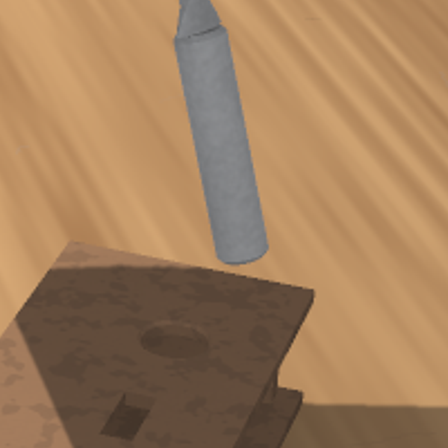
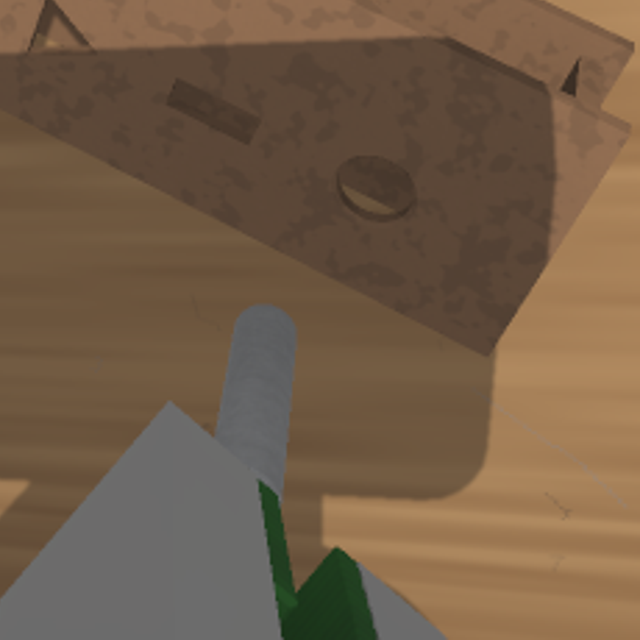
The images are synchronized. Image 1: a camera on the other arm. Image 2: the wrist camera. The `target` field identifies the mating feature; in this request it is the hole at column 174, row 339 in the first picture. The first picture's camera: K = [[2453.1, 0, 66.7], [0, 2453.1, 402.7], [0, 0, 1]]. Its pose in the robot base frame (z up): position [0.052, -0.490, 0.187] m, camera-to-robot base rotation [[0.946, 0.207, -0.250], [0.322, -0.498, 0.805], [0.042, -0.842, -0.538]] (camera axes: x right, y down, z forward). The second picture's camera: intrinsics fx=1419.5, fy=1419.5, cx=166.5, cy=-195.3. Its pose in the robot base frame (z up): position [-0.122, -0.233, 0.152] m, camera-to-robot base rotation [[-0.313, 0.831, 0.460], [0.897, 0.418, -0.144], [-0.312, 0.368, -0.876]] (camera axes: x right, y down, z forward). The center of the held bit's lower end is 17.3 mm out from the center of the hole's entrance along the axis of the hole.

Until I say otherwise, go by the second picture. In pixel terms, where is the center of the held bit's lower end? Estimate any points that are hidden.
[265, 330]
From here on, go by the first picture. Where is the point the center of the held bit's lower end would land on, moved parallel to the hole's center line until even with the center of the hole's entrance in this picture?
[233, 372]
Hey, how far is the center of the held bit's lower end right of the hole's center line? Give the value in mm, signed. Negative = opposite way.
+8.0
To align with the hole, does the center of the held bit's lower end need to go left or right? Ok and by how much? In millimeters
left, 8.0 mm
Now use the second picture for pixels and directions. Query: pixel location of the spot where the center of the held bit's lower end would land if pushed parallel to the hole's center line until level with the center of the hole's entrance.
[302, 228]
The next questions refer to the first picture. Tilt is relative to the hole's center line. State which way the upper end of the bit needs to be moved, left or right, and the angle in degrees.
Right, 15.3 degrees
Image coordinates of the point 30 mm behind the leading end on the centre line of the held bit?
[199, 30]
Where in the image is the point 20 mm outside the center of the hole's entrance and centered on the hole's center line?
[184, 206]
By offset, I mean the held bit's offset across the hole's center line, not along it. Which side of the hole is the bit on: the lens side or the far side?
the lens side
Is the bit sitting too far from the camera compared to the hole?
No
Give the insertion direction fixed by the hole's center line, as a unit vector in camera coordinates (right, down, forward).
[-0.04, 0.84, 0.54]
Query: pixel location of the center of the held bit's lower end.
[243, 257]
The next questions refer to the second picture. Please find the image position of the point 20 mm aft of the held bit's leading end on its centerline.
[251, 439]
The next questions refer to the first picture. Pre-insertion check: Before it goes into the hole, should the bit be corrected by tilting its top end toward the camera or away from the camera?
Its top end should be tilted 8.6° toward the camera.
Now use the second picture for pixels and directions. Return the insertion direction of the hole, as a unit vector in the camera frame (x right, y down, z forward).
[0.31, -0.37, 0.88]
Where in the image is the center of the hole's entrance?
[374, 192]
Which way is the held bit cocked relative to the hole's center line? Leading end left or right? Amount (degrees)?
left, 6.6°
